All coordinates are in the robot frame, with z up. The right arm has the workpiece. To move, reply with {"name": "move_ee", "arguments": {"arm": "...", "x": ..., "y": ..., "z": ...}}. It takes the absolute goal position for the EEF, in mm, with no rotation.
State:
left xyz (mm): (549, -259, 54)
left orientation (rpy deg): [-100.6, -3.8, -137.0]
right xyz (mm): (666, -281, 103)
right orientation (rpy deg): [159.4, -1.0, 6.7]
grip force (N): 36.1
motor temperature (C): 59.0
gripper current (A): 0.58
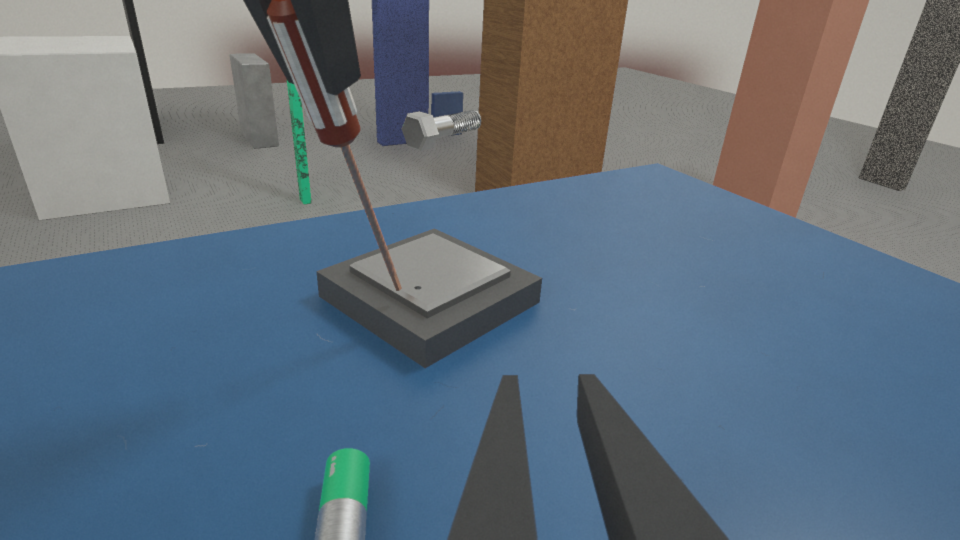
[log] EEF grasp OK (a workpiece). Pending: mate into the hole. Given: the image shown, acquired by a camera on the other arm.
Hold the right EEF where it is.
{"name": "move_ee", "arguments": {"arm": "right", "x": 666, "y": -281, "z": 103}}
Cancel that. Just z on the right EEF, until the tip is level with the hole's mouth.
{"name": "move_ee", "arguments": {"arm": "right", "x": 666, "y": -281, "z": 100}}
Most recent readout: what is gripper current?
0.58 A
